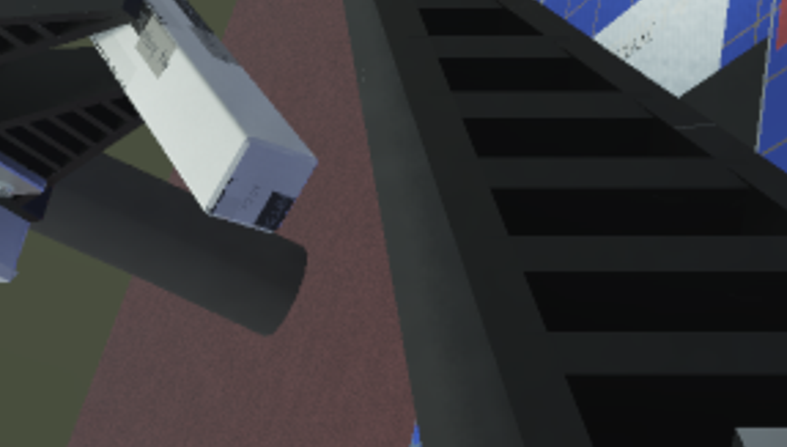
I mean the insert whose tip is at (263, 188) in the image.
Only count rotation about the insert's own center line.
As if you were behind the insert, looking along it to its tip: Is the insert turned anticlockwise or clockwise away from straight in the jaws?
clockwise
